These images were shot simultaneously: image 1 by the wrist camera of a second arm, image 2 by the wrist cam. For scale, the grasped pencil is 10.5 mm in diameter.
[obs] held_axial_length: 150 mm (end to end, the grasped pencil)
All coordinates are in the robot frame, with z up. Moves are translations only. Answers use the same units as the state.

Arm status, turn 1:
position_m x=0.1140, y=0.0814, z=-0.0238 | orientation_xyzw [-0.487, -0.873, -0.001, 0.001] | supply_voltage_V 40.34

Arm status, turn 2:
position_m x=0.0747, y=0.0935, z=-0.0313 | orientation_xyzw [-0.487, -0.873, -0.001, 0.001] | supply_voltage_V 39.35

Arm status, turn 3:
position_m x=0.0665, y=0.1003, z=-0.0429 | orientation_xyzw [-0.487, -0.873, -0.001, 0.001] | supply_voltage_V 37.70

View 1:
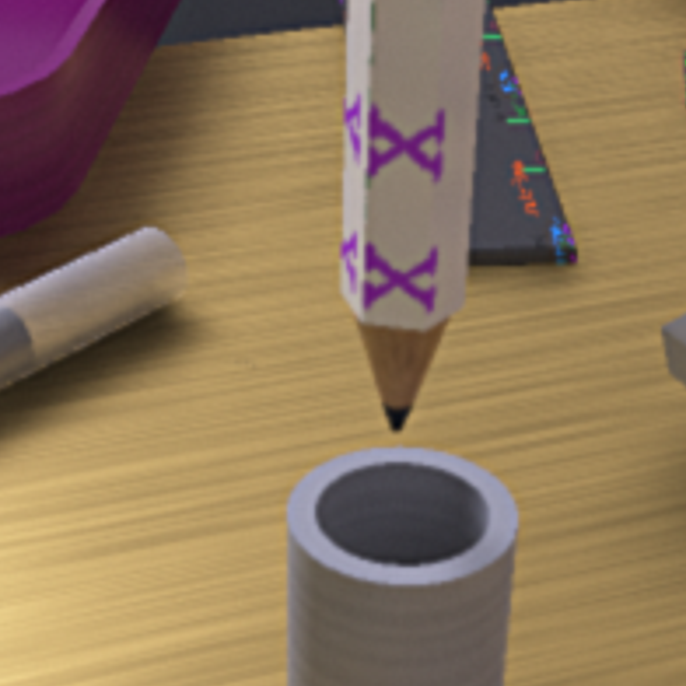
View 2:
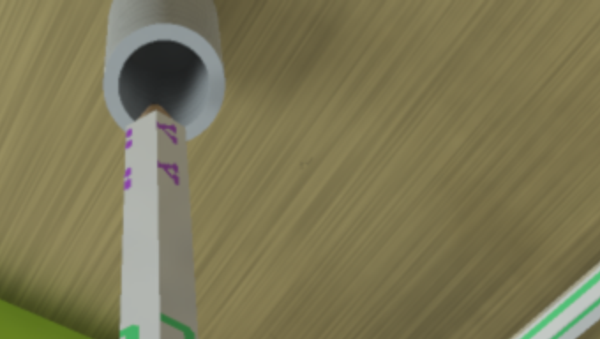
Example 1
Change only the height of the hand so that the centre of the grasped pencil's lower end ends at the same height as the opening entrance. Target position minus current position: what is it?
x=0.0000, y=0.0000, z=-0.0080
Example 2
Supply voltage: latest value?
37.70 V
